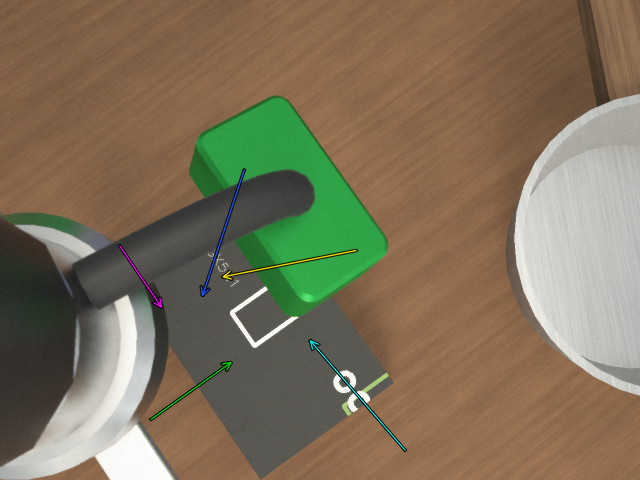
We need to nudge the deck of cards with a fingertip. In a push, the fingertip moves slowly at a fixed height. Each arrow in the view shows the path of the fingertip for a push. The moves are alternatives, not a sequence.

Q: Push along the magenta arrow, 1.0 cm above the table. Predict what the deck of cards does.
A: It slides, and turns counterclockwise by about 10° (seen from above).

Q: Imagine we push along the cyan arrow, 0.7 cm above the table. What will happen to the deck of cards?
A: It slides, and turns counterclockwise by about 10° (seen from above).

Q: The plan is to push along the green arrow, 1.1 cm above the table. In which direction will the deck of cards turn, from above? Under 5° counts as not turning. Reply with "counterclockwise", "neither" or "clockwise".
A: neither
